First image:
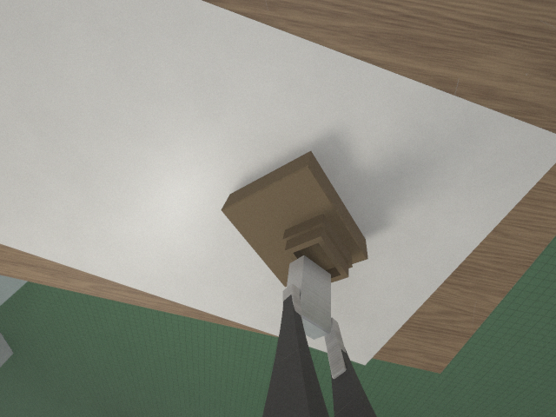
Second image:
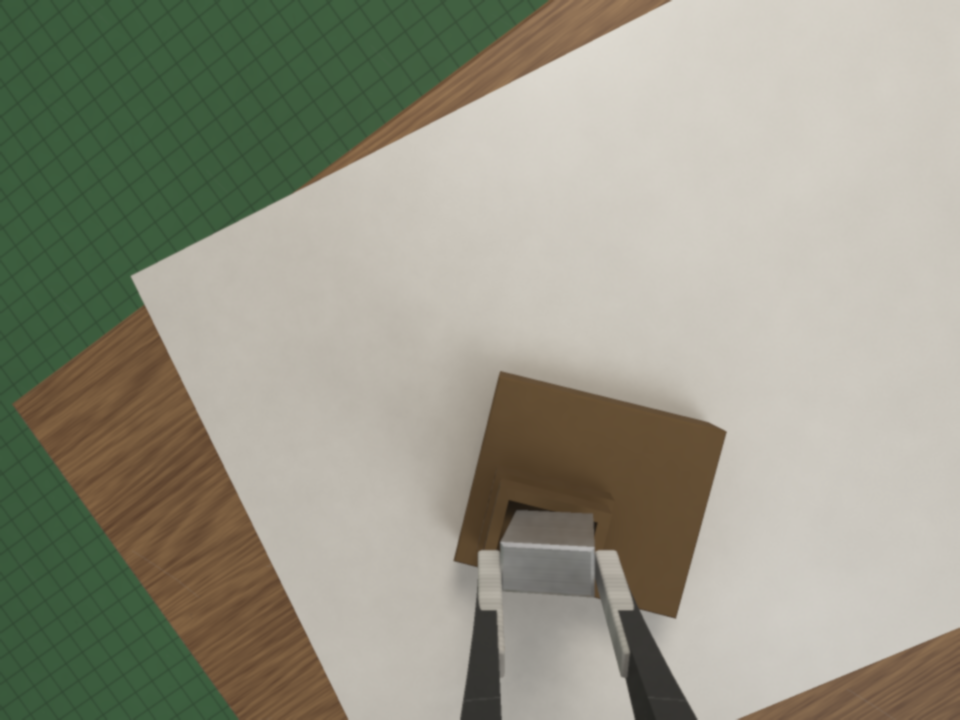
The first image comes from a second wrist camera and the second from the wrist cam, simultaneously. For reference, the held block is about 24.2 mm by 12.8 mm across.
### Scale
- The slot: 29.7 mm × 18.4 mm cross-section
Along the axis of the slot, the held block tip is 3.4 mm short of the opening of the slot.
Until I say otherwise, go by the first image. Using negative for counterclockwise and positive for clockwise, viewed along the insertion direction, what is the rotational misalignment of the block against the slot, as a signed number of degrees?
-14°
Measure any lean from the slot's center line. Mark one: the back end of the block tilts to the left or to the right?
right
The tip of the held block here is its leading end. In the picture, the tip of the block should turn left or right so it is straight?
right
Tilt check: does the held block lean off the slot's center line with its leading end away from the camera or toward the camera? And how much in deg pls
8° toward
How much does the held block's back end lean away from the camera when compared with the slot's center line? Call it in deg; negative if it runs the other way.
8
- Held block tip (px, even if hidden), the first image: (310, 267)
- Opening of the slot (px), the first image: (317, 264)
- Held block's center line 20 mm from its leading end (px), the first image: (308, 295)
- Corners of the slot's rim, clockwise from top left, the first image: (292, 252), (318, 242), (340, 275), (316, 283)
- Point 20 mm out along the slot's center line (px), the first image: (315, 287)
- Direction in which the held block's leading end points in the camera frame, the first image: [0.13, -0.65, 0.75]
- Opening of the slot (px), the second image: (546, 537)
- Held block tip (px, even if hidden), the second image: (554, 531)
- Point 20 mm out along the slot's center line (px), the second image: (549, 560)
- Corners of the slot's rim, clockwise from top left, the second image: (508, 499), (597, 522), (583, 576), (495, 553)
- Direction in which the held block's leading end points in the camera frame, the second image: [0.17, 0.02, 0.99]
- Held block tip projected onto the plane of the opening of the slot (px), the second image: (553, 528)
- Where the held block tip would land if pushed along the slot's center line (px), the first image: (310, 264)
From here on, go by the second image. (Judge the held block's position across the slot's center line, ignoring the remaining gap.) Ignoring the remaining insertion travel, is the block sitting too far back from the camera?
No.
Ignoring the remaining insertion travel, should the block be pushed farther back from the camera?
Yes.
